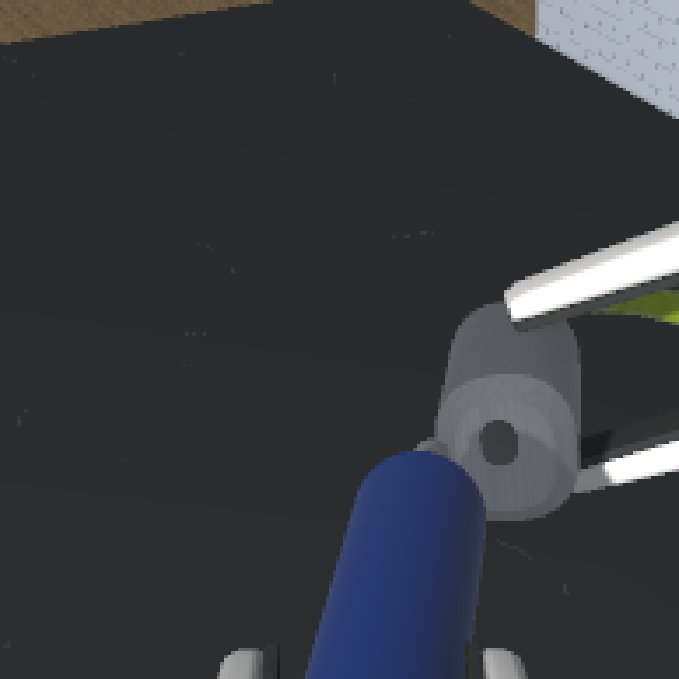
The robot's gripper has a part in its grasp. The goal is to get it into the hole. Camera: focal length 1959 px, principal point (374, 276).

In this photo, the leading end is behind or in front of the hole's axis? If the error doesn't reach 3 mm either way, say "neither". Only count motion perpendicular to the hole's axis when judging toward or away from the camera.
in front
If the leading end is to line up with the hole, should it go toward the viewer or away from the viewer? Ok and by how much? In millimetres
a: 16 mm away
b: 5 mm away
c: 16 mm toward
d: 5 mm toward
b
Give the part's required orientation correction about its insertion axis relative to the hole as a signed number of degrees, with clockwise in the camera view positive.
-7°
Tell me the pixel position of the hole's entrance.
(499, 443)
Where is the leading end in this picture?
(432, 461)
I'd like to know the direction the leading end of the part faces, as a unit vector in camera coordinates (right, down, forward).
[0.11, -0.30, 0.95]
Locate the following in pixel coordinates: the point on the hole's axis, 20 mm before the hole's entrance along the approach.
(488, 528)
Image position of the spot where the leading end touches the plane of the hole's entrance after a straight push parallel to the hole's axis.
(447, 390)
